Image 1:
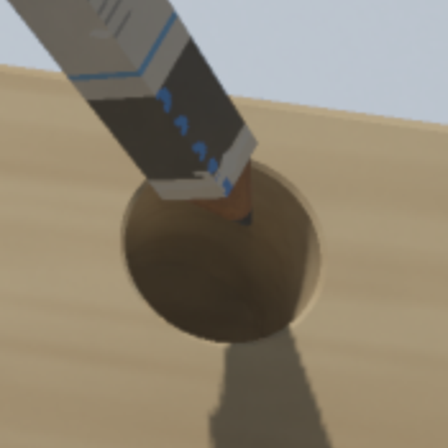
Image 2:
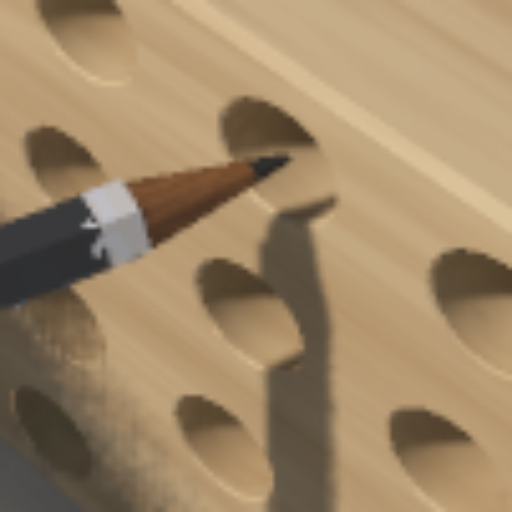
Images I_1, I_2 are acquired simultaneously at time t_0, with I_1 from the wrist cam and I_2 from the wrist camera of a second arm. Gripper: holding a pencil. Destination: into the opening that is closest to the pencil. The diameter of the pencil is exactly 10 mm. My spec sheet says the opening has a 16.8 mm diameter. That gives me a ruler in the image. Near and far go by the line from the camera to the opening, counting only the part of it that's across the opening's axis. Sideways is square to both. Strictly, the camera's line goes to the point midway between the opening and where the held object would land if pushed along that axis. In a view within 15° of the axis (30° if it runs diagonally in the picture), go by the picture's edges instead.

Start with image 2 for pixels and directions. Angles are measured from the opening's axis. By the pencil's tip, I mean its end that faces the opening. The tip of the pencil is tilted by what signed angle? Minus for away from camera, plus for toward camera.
+14°

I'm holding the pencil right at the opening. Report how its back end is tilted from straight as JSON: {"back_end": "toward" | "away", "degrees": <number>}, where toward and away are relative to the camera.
{"back_end": "away", "degrees": 14}

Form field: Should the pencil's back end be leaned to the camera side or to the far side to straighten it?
The back end should be leaned 14° to the camera side.

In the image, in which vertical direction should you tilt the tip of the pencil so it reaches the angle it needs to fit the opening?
Up

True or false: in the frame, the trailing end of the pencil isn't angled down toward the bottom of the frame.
True

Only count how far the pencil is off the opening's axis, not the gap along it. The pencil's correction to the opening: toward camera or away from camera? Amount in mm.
Away from camera, 3.2 mm.

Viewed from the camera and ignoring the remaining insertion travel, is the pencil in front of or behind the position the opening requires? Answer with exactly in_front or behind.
in_front

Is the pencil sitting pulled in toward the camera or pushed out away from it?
Pulled in toward the camera, 3.2 mm.
